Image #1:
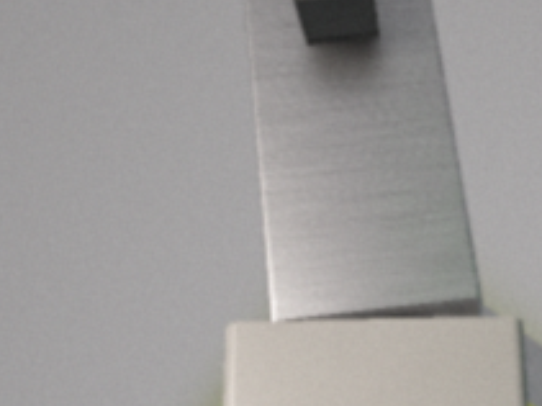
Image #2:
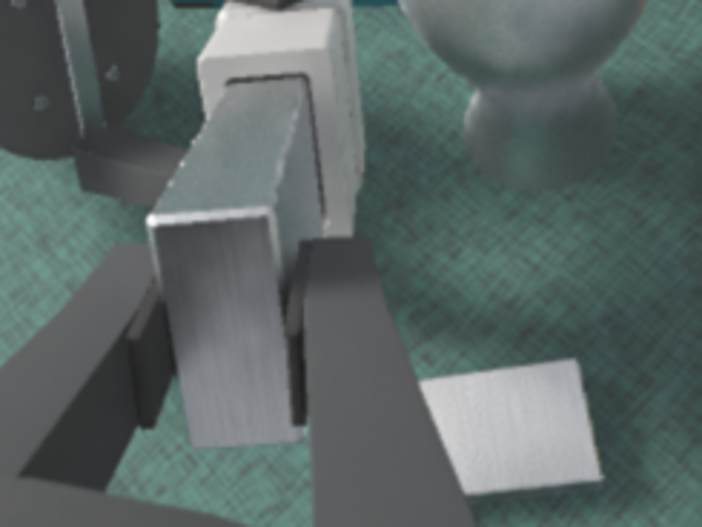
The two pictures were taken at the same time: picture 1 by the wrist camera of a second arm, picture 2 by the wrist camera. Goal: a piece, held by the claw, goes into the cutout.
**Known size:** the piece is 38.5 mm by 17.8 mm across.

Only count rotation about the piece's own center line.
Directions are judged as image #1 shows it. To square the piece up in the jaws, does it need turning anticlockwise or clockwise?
Anticlockwise
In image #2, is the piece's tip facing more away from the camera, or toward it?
Away
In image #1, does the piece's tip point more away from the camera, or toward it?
Toward
